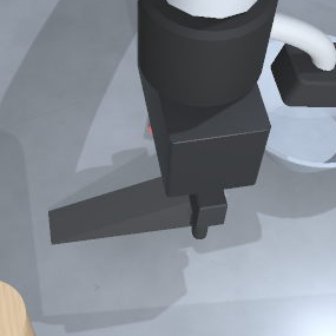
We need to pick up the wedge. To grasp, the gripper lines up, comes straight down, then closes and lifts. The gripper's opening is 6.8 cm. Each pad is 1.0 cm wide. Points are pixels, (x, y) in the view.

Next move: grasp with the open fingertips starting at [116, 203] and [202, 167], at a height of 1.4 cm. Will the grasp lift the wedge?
No.
